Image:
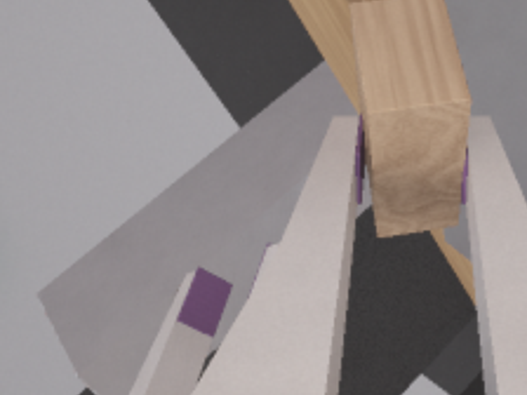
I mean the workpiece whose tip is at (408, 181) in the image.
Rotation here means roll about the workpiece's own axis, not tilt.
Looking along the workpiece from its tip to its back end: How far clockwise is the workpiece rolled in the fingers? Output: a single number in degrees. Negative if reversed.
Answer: 10
